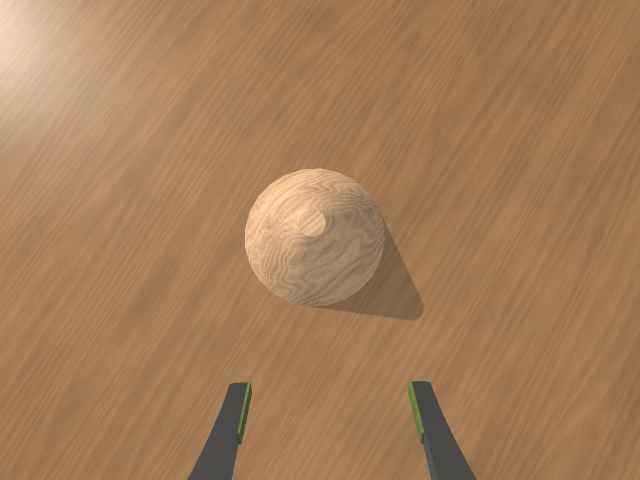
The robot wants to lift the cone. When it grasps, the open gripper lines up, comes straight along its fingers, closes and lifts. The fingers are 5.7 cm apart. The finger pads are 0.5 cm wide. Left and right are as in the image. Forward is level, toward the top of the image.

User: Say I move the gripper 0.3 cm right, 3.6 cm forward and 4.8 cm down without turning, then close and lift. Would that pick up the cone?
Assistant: No.

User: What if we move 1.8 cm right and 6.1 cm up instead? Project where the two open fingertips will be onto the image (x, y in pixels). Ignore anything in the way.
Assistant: (280, 438) and (542, 437)

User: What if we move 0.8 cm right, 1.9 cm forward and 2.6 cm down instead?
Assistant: (282, 330) and (413, 328)

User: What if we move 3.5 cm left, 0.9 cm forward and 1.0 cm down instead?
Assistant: (168, 359) and (313, 357)

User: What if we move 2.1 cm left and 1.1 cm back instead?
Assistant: (193, 417) and (350, 416)
